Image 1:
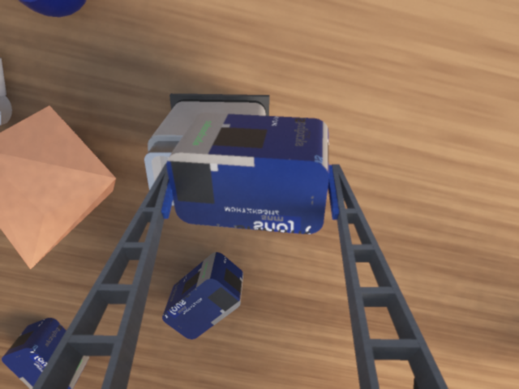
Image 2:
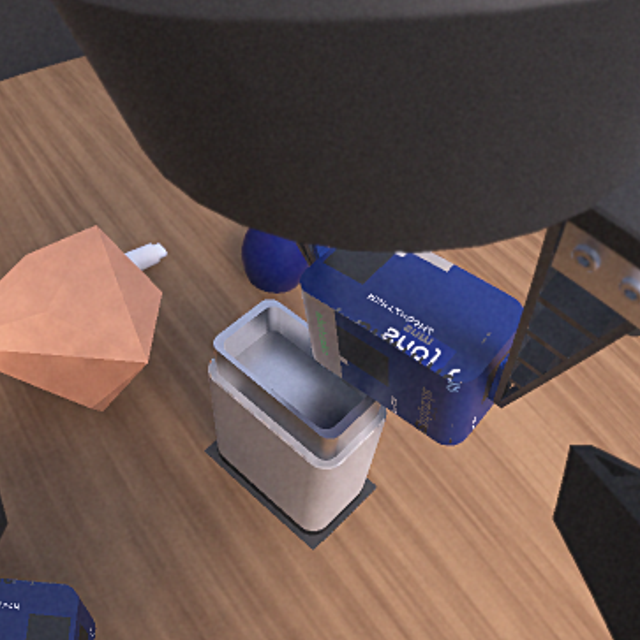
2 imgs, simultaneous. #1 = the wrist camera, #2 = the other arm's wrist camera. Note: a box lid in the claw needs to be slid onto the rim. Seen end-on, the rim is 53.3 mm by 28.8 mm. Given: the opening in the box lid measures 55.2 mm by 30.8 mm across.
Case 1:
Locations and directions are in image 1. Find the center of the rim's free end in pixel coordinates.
[202, 180]
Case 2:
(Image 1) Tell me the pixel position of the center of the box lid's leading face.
[259, 150]
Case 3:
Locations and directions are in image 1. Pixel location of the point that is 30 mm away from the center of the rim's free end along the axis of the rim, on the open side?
[191, 215]
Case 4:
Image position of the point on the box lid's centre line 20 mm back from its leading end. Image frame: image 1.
[252, 175]
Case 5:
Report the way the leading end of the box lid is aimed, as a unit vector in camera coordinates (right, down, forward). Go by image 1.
[0.14, -0.59, 0.79]
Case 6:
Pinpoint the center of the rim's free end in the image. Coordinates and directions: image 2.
[298, 363]
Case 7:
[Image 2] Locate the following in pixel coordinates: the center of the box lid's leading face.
[408, 365]
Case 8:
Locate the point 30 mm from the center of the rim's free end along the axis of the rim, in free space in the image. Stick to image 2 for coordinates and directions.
[302, 302]
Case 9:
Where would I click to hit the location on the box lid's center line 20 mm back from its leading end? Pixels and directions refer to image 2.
[409, 325]
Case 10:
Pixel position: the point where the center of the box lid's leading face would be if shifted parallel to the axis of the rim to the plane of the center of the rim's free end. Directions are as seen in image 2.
[404, 378]
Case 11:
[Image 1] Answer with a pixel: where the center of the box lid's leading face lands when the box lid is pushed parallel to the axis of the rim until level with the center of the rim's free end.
[260, 143]
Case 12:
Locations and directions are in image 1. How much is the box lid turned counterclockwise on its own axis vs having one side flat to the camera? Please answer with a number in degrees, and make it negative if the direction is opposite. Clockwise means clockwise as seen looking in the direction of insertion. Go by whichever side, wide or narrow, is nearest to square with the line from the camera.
15
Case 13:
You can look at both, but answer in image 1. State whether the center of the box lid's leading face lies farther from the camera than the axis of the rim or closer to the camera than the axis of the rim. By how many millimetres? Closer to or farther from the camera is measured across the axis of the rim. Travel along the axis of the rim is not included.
25.5 mm closer
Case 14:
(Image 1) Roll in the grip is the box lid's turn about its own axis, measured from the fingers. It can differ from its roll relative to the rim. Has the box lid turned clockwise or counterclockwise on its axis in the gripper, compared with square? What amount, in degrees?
0°
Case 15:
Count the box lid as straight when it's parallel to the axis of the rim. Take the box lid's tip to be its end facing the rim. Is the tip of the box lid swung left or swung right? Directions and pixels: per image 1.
It's swung right.
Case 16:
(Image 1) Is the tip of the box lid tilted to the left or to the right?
The tip is tilted to the right.
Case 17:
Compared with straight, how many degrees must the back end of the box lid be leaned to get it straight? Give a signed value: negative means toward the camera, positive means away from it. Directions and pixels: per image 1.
-8°
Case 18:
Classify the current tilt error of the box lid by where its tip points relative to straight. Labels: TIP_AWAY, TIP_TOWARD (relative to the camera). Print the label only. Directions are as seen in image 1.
TIP_TOWARD
